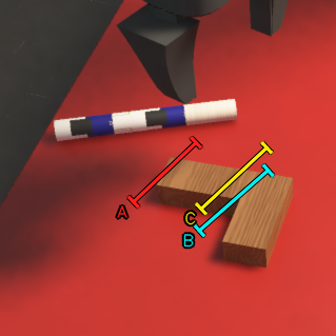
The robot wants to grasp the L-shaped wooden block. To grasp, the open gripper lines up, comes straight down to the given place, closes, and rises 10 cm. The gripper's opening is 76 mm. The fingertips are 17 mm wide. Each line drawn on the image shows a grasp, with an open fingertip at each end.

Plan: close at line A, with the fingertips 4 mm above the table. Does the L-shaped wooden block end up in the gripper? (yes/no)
no
